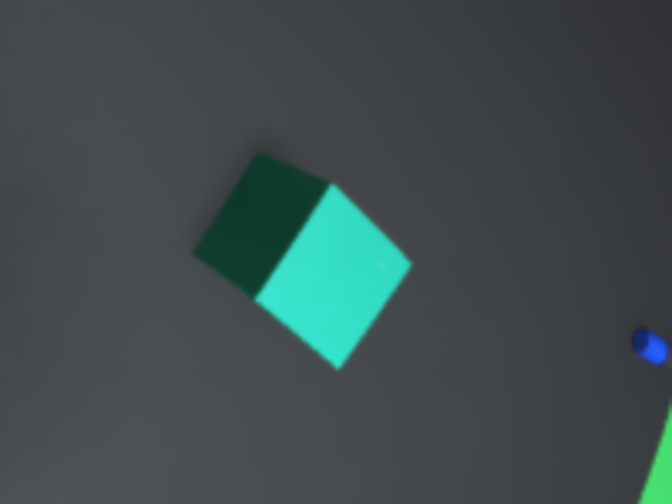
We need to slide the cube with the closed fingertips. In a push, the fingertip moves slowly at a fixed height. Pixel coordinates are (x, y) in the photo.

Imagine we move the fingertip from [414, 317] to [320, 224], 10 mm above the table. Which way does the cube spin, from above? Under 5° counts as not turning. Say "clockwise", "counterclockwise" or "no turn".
counterclockwise
